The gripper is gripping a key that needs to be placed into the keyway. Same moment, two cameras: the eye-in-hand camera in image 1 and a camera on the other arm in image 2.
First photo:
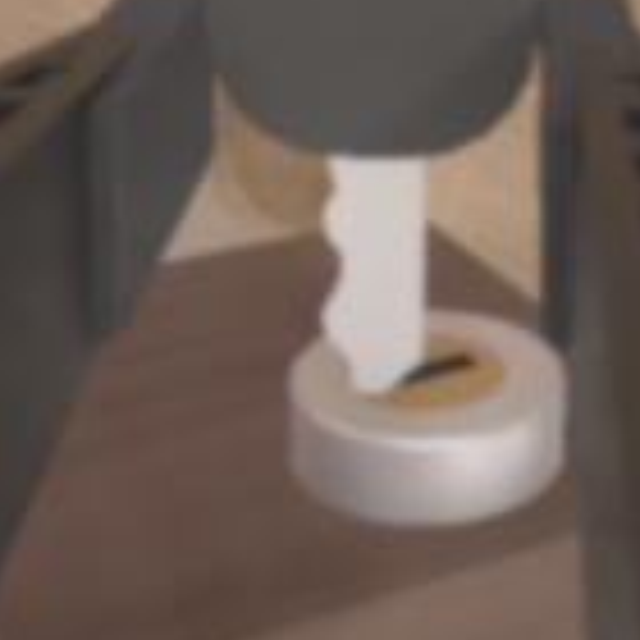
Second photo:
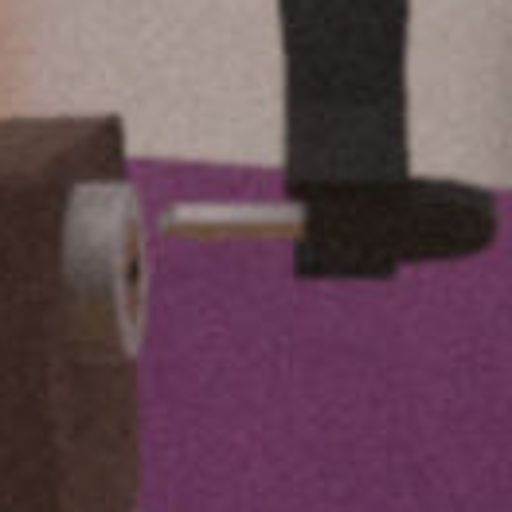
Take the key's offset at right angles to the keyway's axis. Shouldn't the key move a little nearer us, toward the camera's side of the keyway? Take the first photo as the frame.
No

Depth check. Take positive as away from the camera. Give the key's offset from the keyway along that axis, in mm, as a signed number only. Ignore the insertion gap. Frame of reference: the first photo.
-8.2

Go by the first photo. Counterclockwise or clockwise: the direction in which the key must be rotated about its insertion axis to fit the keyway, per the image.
counterclockwise

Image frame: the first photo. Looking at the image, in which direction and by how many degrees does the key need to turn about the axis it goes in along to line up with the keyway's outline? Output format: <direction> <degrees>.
counterclockwise 30

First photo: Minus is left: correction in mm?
5.0 mm

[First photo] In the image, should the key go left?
No
